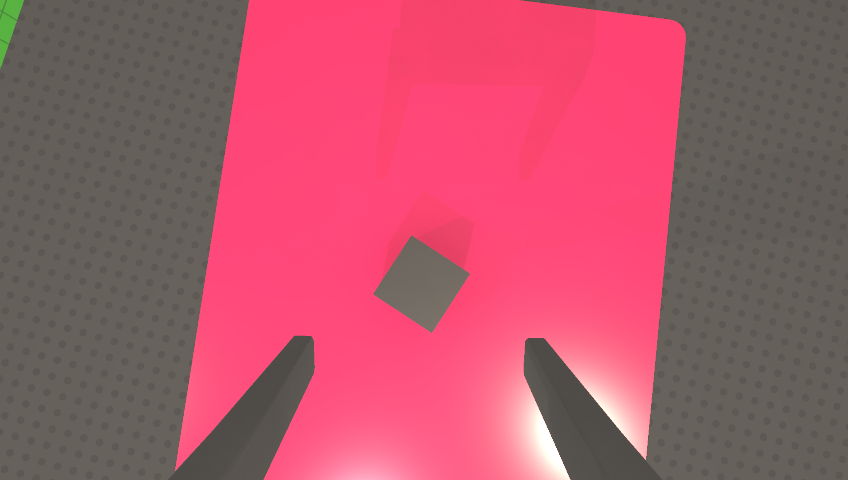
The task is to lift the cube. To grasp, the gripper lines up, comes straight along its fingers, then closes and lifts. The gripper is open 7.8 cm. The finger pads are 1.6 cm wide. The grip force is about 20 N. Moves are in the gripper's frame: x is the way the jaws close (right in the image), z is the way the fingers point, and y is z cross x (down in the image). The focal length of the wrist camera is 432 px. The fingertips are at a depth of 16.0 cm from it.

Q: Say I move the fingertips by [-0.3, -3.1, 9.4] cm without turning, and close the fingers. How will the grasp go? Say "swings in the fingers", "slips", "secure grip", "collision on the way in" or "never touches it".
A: slips

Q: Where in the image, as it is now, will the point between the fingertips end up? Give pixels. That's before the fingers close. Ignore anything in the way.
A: [416, 228]

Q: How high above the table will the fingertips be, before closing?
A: 3.5 cm

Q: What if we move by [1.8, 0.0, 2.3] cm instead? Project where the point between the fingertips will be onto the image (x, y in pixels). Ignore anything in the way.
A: [462, 329]

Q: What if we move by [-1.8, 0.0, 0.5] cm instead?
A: [371, 348]

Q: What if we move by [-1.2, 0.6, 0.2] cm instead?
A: [387, 365]

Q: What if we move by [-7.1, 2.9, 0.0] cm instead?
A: [233, 422]

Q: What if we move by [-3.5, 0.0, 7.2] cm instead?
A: [354, 291]

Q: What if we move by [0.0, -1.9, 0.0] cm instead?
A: [419, 306]

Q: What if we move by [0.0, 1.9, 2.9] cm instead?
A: [418, 363]

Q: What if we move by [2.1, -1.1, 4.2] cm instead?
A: [466, 291]
